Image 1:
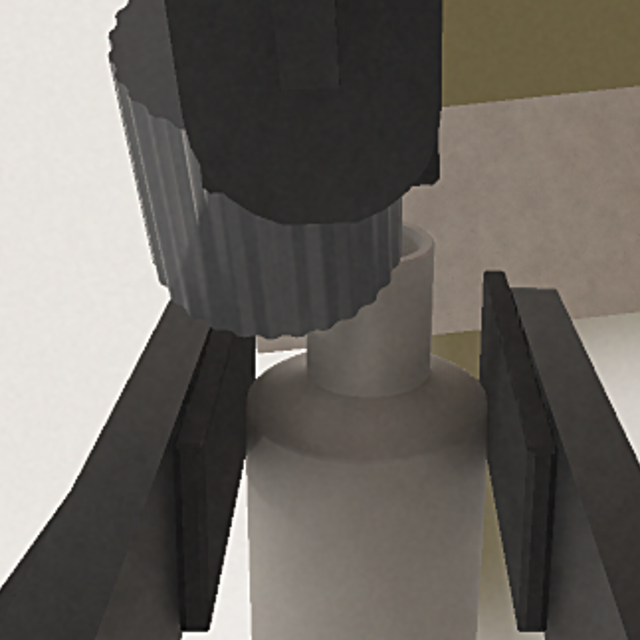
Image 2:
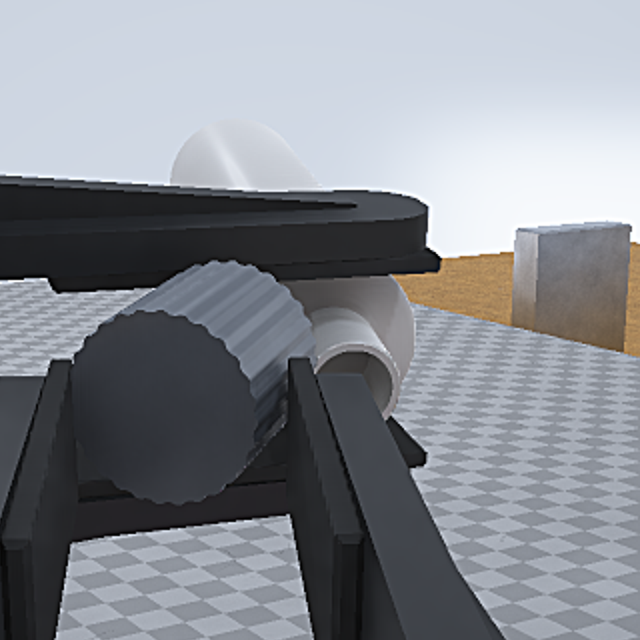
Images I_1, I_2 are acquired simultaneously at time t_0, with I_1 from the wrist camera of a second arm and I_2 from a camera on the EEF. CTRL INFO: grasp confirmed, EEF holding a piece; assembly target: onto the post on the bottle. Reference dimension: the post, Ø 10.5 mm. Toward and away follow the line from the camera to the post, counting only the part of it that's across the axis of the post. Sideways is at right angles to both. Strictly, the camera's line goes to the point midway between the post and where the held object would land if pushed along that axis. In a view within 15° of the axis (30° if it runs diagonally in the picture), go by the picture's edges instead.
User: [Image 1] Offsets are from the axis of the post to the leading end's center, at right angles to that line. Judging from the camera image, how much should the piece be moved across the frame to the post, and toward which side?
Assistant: 6.9 mm toward the right

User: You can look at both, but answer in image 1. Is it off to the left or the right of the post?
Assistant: left

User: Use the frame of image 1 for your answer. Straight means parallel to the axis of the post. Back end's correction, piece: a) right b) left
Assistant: a

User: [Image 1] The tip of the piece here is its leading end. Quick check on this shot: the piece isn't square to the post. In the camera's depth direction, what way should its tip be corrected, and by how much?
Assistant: Toward the camera, 26°

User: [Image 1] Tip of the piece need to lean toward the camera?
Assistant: Yes

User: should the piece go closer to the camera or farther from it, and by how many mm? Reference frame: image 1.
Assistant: farther from the camera, 13.2 mm

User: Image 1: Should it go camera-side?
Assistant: No.

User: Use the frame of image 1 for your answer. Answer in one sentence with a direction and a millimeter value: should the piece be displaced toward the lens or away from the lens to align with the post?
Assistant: It should be displaced 13.2 mm away from the lens.
